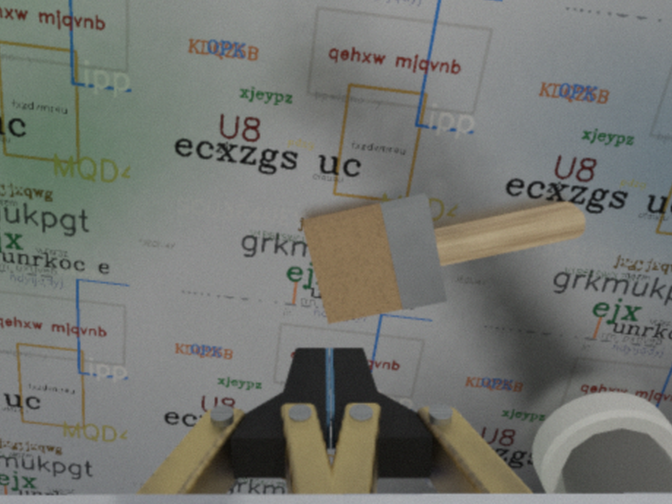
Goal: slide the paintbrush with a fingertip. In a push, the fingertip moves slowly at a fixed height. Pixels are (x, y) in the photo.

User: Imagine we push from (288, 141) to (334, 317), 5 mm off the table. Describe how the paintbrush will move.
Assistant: It slides, and turns counterclockwise by about 45° (seen from above).
